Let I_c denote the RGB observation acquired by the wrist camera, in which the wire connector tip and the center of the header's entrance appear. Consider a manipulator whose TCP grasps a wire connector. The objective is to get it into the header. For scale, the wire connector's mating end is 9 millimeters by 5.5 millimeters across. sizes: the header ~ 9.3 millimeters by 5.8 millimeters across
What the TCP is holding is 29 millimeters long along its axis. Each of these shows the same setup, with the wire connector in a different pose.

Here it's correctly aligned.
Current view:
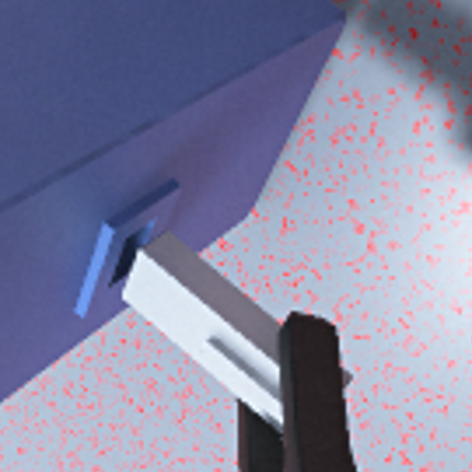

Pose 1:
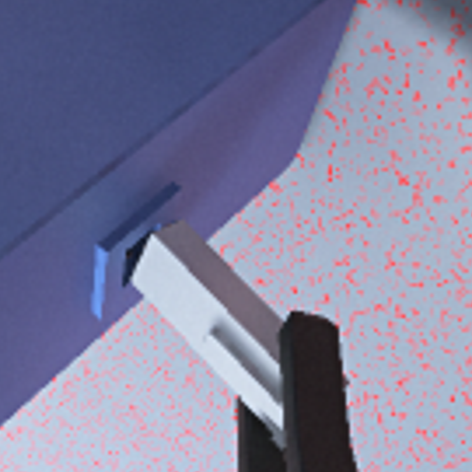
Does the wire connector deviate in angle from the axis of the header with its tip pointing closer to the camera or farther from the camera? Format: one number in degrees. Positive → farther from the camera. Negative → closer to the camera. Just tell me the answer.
3

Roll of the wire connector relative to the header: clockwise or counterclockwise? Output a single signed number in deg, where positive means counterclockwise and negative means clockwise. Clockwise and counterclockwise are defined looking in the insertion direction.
-17

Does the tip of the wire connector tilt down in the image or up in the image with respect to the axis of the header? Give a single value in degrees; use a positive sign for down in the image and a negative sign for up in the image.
-6

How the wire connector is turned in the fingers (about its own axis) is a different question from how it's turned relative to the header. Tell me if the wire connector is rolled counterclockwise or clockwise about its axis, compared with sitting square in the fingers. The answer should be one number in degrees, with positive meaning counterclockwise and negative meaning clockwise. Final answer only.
-2
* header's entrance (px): (139, 256)

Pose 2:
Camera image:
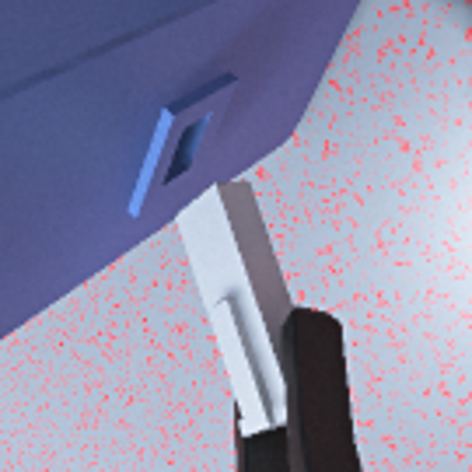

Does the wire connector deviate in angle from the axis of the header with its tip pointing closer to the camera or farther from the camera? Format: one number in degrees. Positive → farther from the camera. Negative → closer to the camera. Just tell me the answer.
6

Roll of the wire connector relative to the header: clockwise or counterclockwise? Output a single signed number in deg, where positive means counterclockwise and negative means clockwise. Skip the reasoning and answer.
-4

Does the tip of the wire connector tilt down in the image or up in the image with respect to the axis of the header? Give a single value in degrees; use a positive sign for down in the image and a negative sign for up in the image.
-30

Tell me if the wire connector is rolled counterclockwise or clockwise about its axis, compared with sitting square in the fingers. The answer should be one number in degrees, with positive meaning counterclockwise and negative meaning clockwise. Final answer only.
-8
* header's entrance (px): (186, 150)

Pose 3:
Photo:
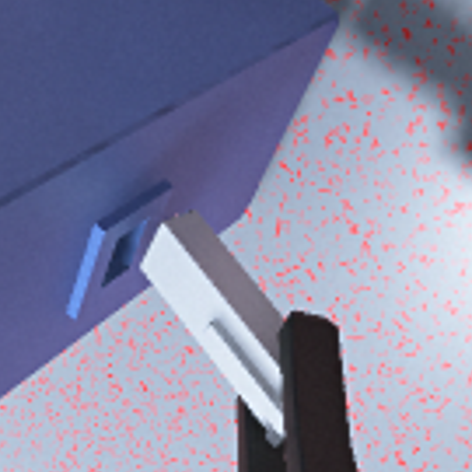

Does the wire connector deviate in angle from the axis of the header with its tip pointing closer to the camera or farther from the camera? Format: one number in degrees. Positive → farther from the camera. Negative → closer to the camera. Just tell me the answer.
5

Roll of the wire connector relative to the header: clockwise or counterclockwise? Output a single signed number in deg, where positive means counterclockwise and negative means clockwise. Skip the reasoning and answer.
0

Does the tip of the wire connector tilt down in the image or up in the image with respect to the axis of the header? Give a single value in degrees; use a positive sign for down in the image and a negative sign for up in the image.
-11

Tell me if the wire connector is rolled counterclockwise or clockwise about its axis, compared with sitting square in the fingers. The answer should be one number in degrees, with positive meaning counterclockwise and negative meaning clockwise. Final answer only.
0
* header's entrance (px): (123, 254)

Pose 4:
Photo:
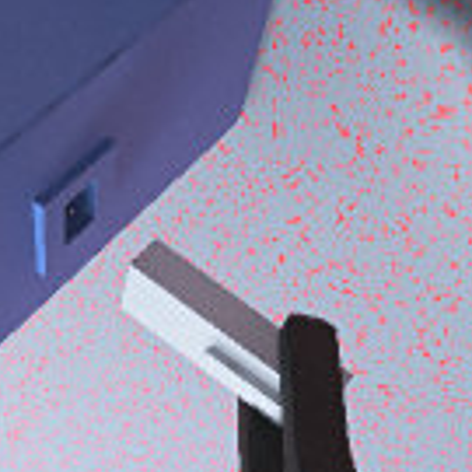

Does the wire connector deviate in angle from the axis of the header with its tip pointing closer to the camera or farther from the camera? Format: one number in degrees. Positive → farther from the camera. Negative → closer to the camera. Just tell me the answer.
0

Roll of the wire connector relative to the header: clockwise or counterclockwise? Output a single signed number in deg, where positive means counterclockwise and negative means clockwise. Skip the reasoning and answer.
-8

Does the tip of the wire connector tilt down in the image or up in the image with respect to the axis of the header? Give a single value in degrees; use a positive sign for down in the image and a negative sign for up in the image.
2

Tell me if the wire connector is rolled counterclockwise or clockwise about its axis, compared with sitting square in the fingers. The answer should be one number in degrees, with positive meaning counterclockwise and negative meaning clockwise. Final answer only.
8
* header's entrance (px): (80, 213)

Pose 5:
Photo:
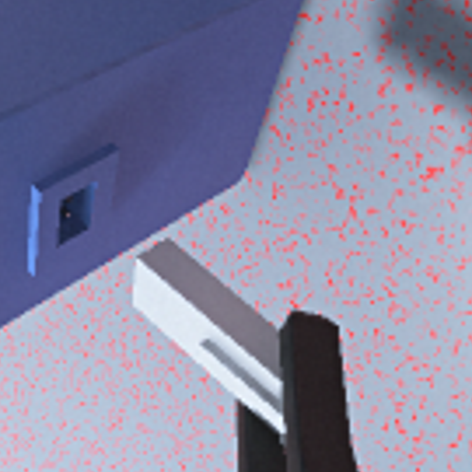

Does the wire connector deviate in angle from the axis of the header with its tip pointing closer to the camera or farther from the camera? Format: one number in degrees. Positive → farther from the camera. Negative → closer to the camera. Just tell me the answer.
5

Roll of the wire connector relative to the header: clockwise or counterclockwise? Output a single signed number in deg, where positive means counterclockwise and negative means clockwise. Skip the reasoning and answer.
0

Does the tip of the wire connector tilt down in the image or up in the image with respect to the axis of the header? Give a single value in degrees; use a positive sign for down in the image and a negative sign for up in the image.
3

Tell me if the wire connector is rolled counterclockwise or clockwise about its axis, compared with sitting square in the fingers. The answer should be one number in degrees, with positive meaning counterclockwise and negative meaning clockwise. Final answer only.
8
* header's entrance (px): (76, 214)

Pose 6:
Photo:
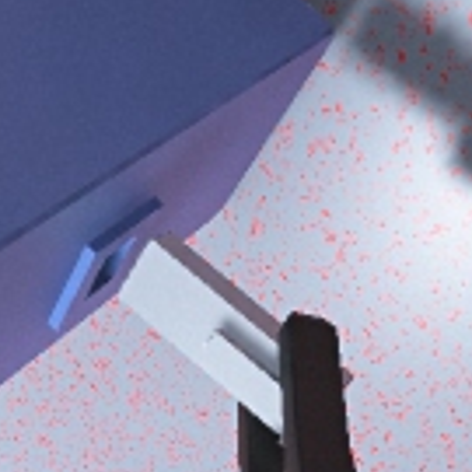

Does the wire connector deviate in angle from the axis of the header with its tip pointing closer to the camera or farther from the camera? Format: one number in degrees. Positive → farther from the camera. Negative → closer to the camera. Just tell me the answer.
6

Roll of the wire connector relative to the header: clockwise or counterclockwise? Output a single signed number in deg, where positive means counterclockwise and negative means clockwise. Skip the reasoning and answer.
-22

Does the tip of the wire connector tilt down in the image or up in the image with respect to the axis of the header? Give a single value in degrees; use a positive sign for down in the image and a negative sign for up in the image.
3

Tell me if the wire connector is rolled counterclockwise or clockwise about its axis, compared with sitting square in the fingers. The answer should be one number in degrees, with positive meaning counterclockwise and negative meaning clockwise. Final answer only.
-22
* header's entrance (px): (109, 269)

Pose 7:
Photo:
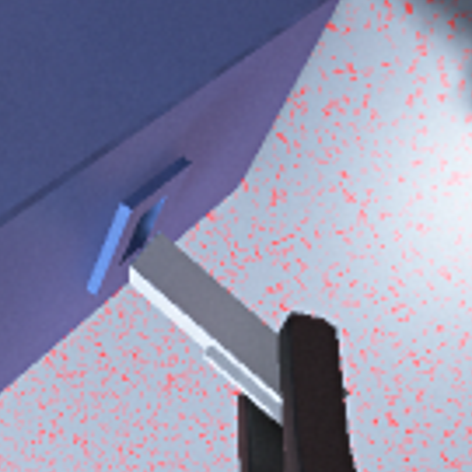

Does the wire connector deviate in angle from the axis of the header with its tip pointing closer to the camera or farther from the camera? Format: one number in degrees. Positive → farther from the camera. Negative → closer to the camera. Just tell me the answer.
-3

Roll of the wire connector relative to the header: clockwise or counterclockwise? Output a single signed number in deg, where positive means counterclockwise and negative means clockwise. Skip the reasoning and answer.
31

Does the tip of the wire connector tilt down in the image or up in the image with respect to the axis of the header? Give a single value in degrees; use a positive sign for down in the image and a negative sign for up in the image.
-2

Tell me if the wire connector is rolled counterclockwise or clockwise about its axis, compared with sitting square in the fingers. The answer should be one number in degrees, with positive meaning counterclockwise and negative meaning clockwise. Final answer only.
31
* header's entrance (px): (142, 231)
